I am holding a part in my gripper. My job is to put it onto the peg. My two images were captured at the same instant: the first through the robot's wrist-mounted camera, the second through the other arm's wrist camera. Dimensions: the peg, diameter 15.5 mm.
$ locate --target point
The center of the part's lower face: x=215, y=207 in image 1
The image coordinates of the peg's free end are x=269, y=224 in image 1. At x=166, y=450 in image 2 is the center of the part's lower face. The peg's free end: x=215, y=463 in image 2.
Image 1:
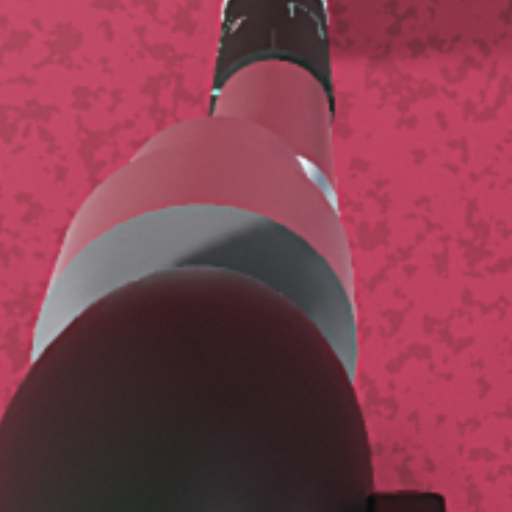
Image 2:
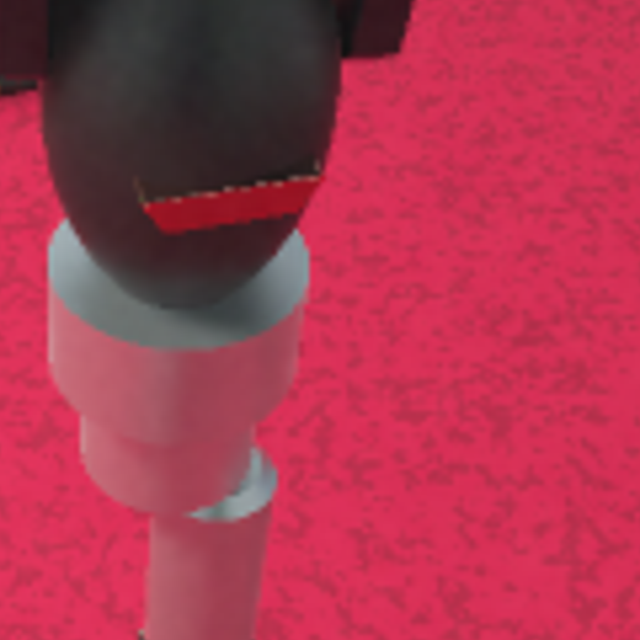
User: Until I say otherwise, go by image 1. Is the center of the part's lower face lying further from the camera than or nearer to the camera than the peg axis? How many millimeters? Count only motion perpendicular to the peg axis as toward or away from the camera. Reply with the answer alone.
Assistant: nearer, 2.0 mm

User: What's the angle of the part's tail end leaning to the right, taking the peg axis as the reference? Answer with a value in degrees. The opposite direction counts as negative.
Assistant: 0

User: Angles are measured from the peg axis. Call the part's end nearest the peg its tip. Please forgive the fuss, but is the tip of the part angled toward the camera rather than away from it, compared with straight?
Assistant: Yes

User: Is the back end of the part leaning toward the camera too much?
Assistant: No
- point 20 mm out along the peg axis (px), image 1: x=266, y=309
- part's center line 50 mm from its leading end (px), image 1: x=181, y=486
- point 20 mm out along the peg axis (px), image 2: x=227, y=342
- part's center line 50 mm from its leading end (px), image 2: x=186, y=111
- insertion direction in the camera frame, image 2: [0.01, 0.68, 0.73]
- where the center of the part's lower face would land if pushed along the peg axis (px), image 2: x=166, y=452
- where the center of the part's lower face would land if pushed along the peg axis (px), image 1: x=215, y=205
